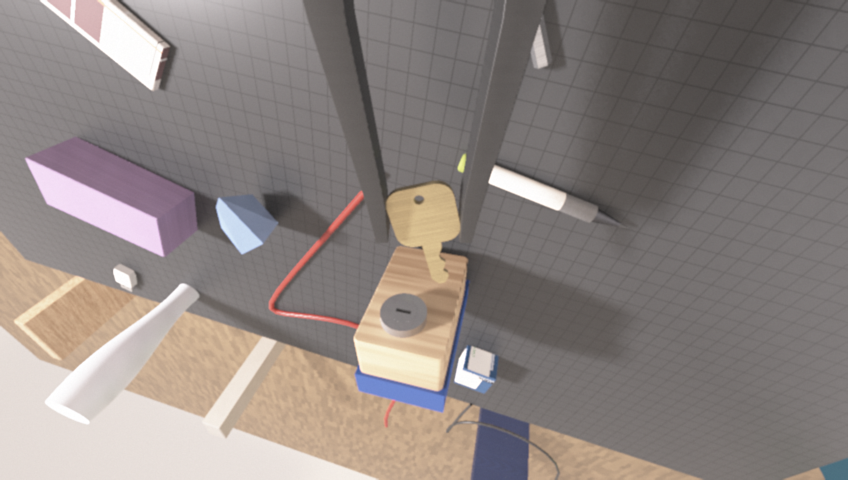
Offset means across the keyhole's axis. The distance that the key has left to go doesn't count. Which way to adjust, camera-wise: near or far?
Far.
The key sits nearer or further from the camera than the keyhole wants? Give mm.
Nearer, 9.4 mm.
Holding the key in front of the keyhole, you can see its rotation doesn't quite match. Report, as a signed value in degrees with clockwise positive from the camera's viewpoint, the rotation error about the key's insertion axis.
-14 degrees
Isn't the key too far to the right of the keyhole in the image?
Yes
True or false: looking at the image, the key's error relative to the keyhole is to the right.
True
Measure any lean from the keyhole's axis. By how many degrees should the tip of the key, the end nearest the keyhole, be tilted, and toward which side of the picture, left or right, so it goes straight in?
13° to the left
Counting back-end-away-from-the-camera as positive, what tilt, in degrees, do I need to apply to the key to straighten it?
-5 degrees
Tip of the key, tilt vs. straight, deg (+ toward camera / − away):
5°
